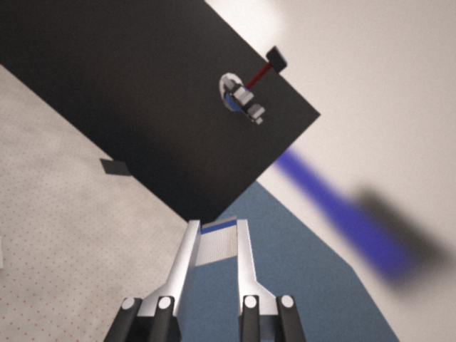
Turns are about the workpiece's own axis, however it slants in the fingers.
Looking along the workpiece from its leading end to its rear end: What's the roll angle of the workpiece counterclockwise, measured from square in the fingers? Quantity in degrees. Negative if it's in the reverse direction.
-18
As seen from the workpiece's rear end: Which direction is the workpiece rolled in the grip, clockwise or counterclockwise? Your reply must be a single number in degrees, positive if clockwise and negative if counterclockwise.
-18
